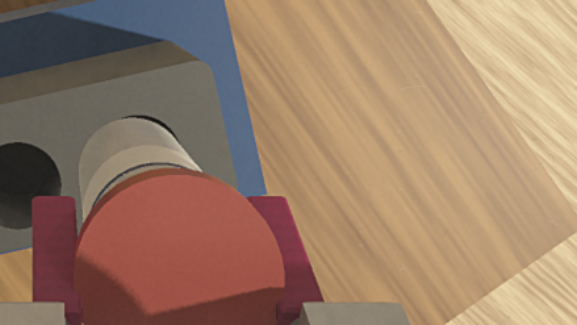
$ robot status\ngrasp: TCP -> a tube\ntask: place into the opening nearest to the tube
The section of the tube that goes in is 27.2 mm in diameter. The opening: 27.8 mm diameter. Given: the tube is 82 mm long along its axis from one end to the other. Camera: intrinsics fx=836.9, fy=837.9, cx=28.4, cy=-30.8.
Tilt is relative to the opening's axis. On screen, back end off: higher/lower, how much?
Higher, 3.4°
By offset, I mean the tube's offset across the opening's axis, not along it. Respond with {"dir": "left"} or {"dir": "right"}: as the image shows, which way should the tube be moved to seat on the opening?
{"dir": "right"}
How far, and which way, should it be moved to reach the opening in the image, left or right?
8 mm right
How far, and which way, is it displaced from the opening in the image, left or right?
8 mm left
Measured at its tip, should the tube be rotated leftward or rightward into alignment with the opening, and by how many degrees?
Leftward, 2.0°
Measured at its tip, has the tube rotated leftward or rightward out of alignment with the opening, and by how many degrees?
Rightward, 2.0°
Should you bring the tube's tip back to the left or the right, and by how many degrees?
The left, 2.0°
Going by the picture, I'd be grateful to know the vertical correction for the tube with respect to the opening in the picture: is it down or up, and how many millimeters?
Down, 10 mm
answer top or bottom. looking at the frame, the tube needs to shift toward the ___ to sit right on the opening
bottom
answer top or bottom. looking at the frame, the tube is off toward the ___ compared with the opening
top
